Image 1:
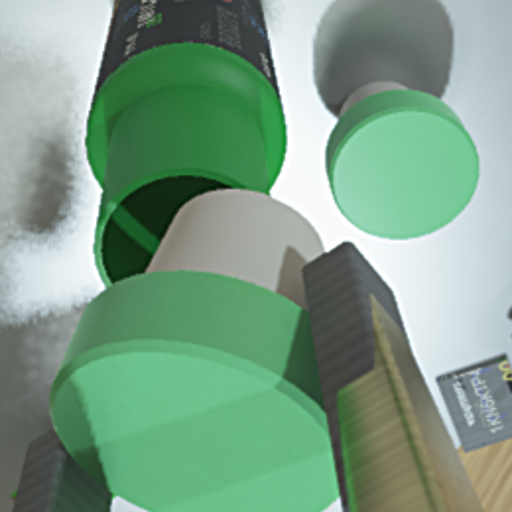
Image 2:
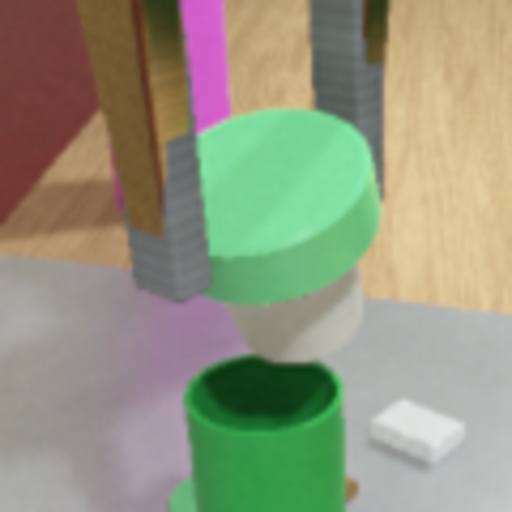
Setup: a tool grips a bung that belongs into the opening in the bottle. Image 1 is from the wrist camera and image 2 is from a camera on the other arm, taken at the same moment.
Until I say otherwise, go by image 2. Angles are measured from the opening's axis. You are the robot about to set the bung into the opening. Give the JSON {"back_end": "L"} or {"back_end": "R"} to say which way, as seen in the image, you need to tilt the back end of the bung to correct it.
{"back_end": "R"}
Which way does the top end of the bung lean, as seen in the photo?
Left
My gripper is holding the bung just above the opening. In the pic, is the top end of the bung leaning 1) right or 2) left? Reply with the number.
2
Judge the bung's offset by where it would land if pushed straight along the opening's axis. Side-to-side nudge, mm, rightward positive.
-8 mm
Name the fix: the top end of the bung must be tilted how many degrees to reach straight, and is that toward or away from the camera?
17 degrees away from the camera
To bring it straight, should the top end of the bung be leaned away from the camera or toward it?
Lean it 17 degrees away from the camera.
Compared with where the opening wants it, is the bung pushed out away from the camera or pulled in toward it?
Pushed out
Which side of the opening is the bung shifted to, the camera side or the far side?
The far side, 9 mm.
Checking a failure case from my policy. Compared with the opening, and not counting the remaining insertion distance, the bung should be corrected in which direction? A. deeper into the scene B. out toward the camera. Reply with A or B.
B
